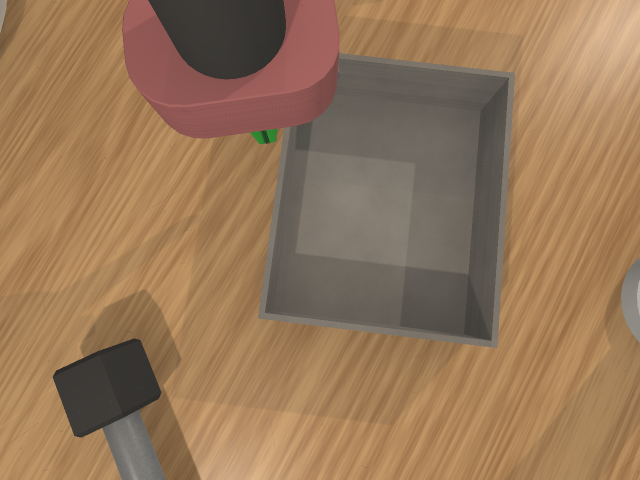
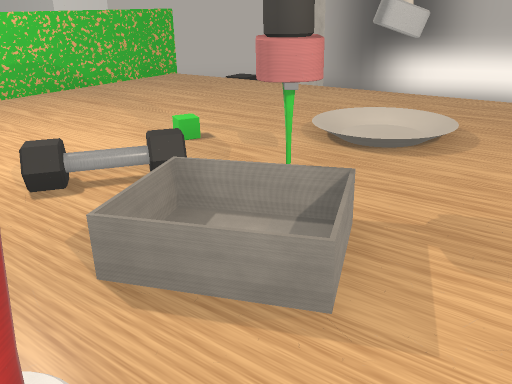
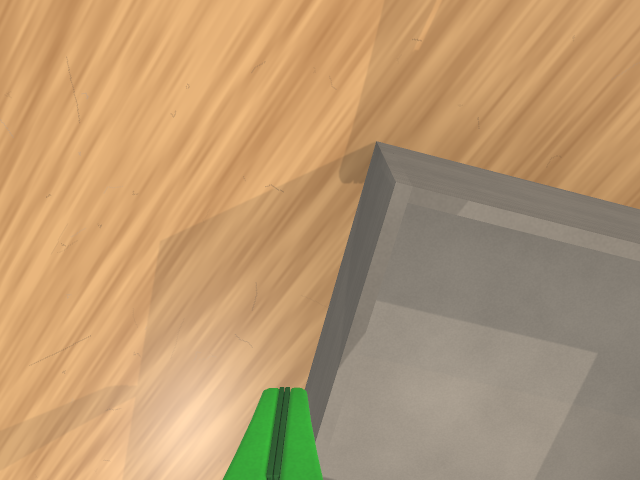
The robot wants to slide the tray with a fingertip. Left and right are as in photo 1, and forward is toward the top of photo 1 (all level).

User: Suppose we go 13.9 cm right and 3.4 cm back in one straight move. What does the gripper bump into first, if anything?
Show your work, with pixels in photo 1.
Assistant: Path of the gripper's tip: [267, 141] to [471, 189]
Height above the table: 5.0 cm to 5.0 cm
After 0.4 cm, a finger hits the tray at [282, 139].
Answer: The tray
